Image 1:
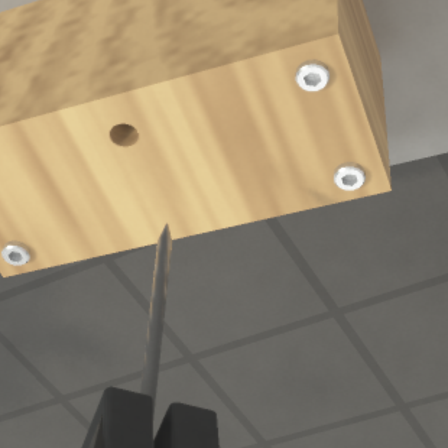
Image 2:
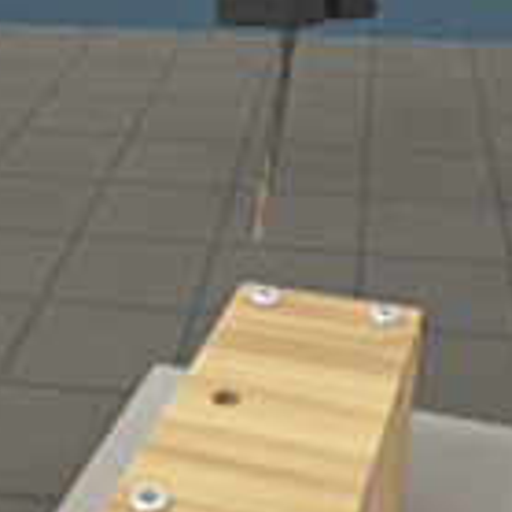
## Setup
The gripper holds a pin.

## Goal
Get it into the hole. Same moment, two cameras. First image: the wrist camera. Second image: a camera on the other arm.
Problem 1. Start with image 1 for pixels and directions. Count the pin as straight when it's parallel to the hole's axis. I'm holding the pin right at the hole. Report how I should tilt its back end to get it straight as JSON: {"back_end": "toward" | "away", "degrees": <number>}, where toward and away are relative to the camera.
{"back_end": "toward", "degrees": 9}
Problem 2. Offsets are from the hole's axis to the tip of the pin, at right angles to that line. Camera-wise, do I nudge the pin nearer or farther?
farther
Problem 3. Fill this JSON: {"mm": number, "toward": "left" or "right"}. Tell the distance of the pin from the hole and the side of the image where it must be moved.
{"mm": 8, "toward": "left"}
